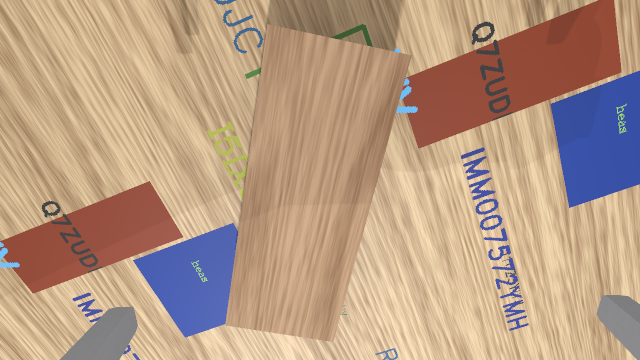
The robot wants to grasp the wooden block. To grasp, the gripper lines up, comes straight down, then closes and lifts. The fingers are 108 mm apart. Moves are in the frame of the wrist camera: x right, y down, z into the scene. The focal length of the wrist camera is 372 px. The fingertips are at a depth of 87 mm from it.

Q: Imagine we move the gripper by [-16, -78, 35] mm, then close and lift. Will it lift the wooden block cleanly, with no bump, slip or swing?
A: No

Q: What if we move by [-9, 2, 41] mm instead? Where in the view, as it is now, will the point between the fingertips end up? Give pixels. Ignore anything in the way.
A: [325, 273]

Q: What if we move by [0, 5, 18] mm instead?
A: [358, 305]

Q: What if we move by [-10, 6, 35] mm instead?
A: [323, 291]

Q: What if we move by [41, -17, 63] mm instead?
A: [447, 214]

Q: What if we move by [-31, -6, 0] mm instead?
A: [235, 284]

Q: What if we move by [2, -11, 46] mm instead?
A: [357, 234]
